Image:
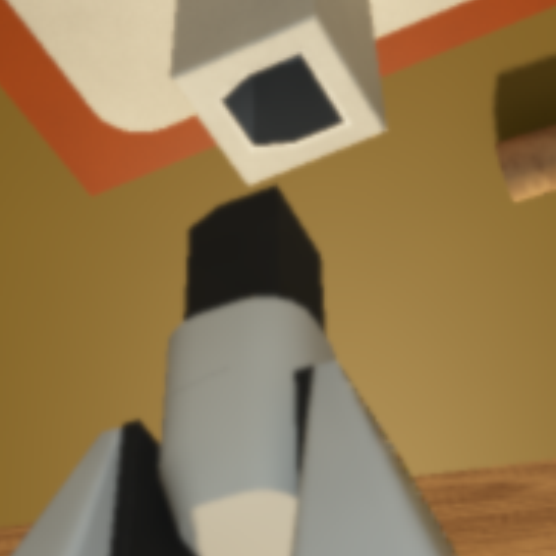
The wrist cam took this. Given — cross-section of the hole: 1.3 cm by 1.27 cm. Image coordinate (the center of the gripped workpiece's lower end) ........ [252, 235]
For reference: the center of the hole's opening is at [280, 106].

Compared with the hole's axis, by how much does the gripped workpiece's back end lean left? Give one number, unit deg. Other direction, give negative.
0
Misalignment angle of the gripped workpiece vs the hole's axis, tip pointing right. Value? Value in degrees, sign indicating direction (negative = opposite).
0
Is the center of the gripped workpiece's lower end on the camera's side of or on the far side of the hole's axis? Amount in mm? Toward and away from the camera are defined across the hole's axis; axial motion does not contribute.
far side, 3.2 mm
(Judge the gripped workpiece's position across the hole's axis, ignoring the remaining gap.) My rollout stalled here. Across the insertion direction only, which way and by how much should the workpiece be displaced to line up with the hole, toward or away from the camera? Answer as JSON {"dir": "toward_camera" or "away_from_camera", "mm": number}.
{"dir": "toward_camera", "mm": 3.2}
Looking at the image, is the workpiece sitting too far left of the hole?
Yes
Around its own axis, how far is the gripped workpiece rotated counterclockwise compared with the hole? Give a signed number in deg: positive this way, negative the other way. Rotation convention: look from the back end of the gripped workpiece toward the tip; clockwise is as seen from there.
-3
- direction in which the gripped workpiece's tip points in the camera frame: [0.00, -0.58, 0.81]
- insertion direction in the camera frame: [0.00, -0.58, 0.81]
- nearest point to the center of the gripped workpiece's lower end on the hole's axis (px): [283, 215]
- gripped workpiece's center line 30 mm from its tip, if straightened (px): [252, 449]
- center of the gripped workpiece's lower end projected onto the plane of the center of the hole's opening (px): [251, 125]
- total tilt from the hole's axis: 0°
